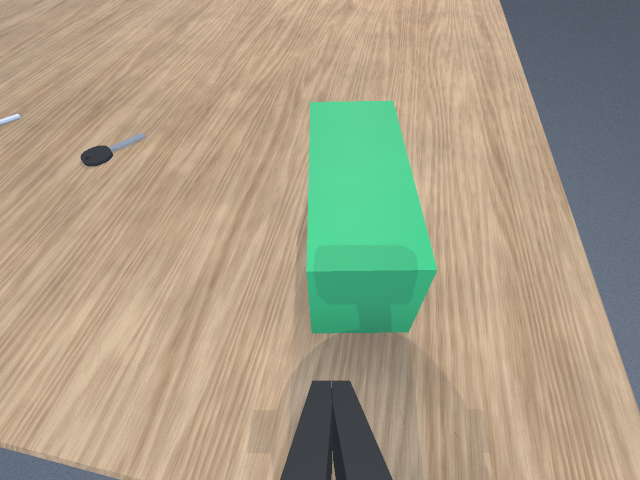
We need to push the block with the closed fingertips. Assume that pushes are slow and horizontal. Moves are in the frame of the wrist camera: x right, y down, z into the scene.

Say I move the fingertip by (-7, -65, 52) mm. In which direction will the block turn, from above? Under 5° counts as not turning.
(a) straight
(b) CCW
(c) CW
c

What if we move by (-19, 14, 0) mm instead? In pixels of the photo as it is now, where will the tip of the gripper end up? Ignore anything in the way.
(281, 442)

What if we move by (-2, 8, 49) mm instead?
(323, 374)

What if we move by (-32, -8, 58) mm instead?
(268, 338)
